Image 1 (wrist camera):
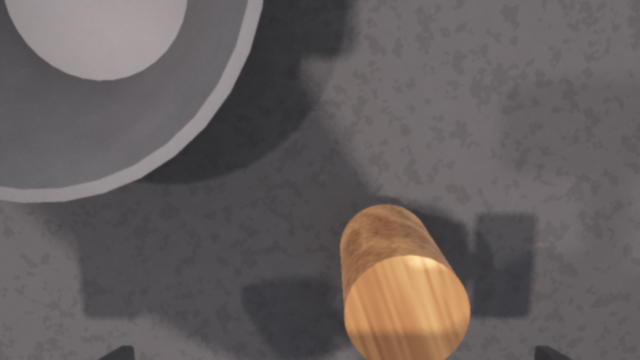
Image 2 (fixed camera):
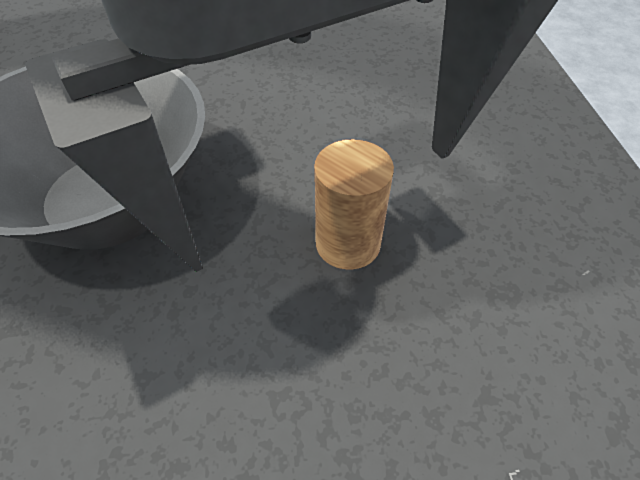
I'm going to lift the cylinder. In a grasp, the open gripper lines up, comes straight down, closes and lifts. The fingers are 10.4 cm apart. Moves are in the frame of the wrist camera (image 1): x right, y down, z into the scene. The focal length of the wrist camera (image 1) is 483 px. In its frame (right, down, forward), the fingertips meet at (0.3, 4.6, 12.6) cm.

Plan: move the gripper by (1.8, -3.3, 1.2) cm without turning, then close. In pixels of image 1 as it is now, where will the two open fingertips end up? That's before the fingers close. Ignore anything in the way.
(214, 228) and (580, 226)

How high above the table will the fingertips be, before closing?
3.3 cm

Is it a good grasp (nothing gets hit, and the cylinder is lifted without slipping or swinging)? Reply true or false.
false
